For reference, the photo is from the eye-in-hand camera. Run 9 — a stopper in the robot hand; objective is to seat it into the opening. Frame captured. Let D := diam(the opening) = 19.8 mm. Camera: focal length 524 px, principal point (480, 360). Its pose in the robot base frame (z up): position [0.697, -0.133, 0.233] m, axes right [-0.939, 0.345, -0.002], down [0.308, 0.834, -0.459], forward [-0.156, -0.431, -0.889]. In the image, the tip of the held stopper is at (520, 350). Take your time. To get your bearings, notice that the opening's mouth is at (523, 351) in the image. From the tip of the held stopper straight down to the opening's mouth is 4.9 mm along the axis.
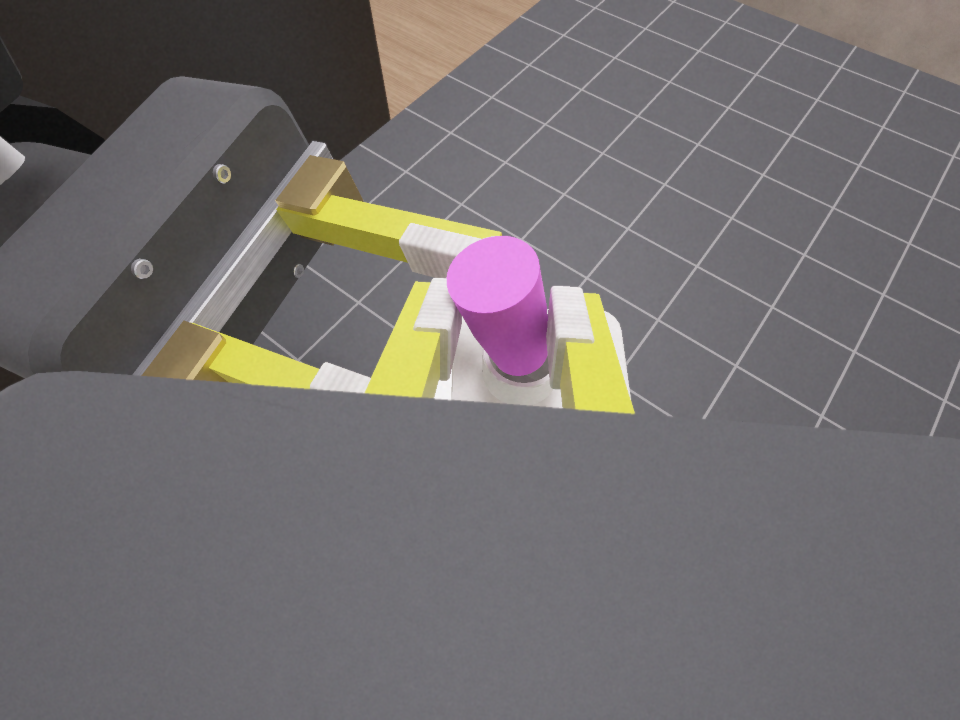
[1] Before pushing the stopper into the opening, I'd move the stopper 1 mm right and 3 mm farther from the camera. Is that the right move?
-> Not yet. Swing the stopper's top 14° right, pivoting on its leading end. Then make that move, and guide it straight in.

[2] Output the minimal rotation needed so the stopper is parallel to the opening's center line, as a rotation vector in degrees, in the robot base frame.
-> [-6, -12, 0]

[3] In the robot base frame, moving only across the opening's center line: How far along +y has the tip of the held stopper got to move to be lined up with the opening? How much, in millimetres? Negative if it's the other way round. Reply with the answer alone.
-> -2

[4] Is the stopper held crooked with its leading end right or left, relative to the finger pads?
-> right

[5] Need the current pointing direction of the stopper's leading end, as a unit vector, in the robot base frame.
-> [-0.22, 0.11, -0.97]

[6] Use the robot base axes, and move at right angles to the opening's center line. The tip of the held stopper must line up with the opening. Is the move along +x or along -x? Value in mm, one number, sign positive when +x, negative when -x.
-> -2

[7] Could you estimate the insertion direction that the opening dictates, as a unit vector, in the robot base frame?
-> [0.00, 0.00, -1.00]

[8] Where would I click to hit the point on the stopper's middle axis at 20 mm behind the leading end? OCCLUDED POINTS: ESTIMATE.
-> (505, 310)

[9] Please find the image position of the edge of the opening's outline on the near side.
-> (518, 382)

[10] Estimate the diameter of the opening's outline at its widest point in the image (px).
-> 70

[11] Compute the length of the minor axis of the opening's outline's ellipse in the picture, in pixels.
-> 61

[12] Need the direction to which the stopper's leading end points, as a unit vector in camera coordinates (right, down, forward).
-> [0.24, 0.47, 0.85]

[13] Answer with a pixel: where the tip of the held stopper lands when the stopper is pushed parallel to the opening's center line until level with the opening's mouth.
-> (519, 359)

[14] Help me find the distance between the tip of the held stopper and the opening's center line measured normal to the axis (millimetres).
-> 3
